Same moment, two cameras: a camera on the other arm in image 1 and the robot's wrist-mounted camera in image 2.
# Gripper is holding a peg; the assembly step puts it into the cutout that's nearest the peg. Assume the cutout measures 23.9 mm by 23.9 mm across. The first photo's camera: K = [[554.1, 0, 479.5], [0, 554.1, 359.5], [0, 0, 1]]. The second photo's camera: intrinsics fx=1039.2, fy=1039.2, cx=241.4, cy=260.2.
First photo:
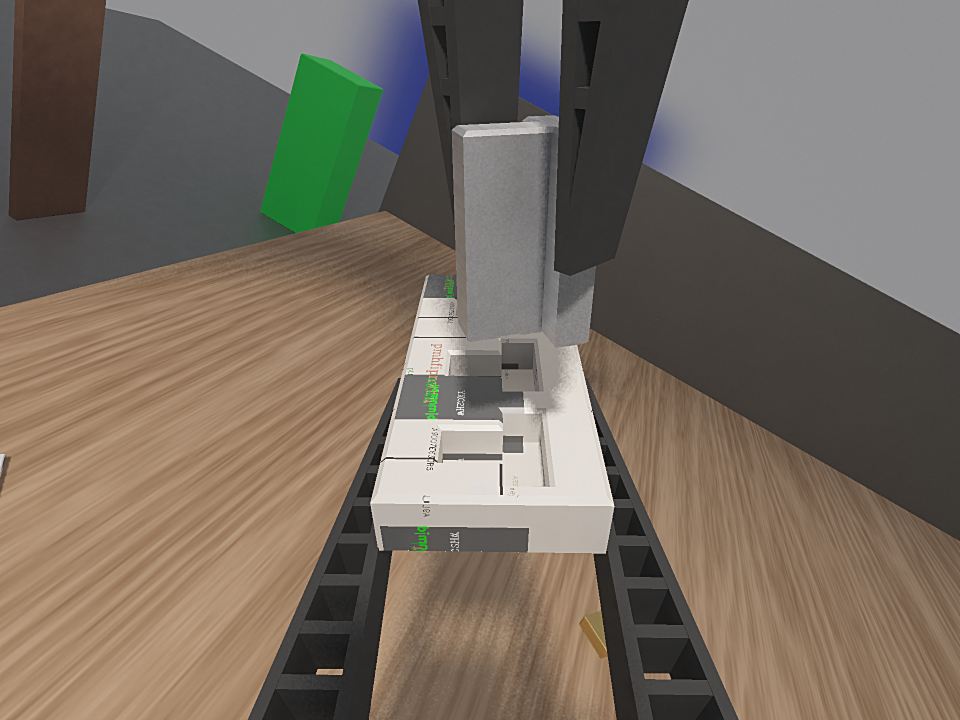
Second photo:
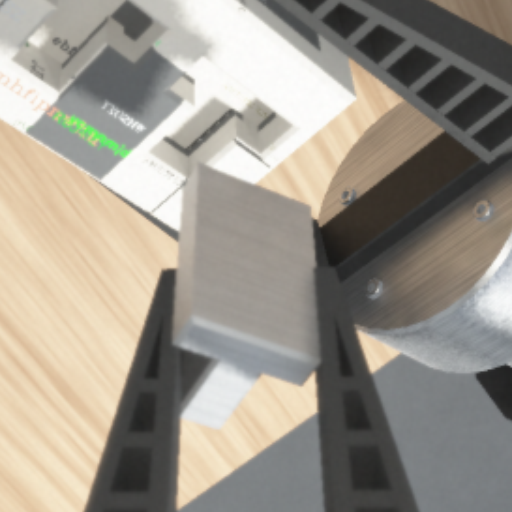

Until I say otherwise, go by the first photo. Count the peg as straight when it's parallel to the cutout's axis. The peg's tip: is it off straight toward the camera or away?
Toward, by 3°.

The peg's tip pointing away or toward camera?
toward

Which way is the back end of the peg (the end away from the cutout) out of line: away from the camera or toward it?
Away from the camera

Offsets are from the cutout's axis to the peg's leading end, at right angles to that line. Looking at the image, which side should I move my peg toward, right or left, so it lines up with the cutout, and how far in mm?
Left, 4.3 mm

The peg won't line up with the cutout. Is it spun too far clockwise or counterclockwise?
It's spun 17° too far counterclockwise.

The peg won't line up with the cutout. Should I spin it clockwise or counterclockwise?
Spin it 17° clockwise.
